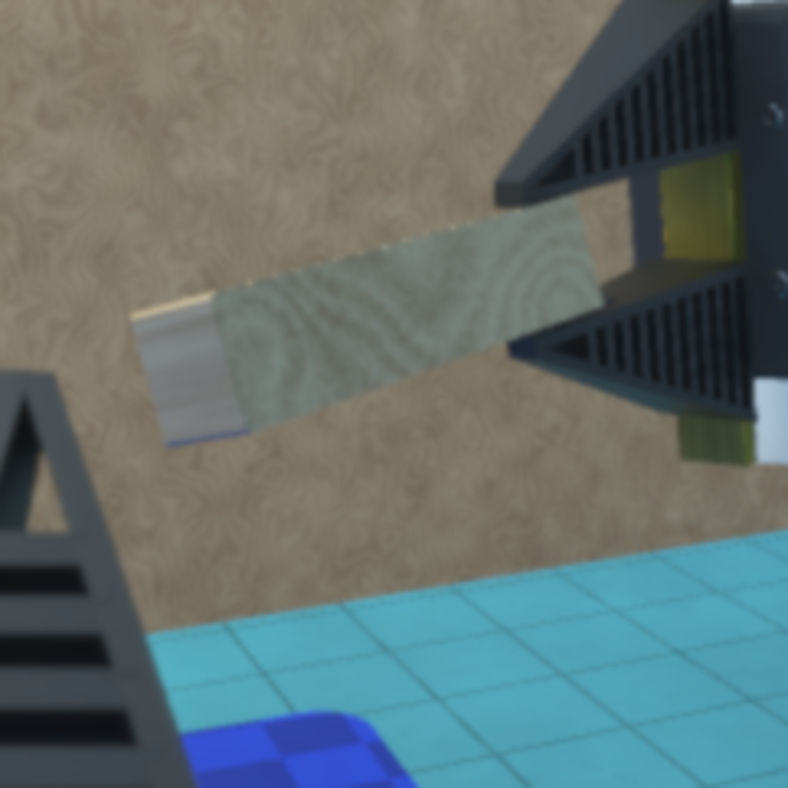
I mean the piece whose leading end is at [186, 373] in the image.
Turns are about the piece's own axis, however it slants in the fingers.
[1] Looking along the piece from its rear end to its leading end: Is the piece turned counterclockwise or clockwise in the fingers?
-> Clockwise
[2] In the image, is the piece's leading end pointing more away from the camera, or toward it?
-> Toward
